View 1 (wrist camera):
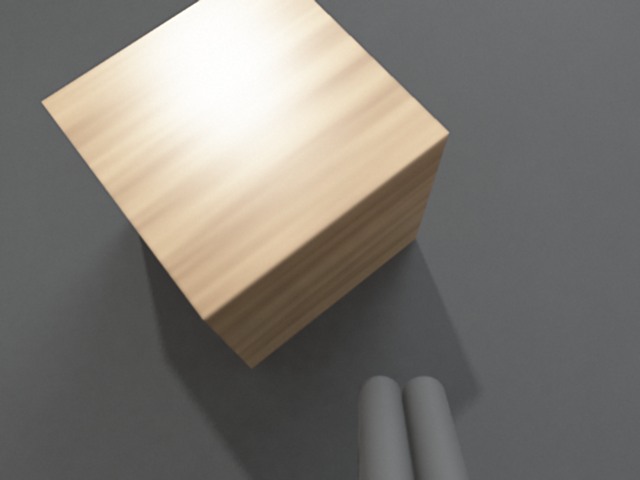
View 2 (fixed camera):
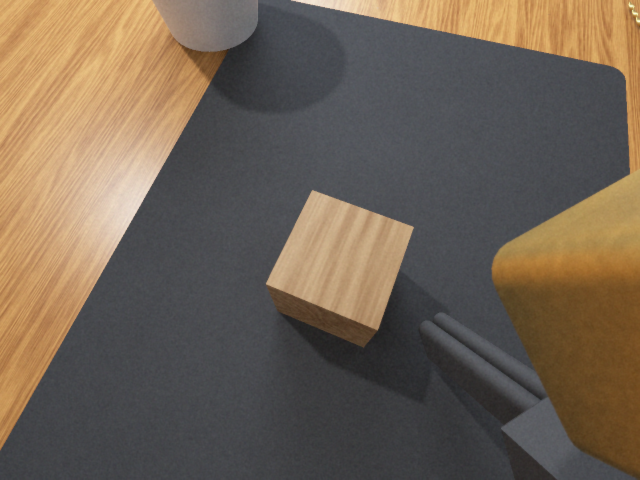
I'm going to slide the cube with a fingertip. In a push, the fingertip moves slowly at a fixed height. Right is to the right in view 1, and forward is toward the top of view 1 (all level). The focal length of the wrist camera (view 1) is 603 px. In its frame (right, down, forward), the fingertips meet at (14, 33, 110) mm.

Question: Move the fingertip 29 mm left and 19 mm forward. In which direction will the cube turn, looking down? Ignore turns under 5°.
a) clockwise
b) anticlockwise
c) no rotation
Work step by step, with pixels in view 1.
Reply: The push goes from (399, 421) to (243, 321).
In view 1, it goes mostly left.
The center of mass is at (259, 181). Projected to the push's height, it's at (266, 203).
The push's line passes below the center of mass.
Pushing left, below the center of mass, turns it clockwise.
Answer: a
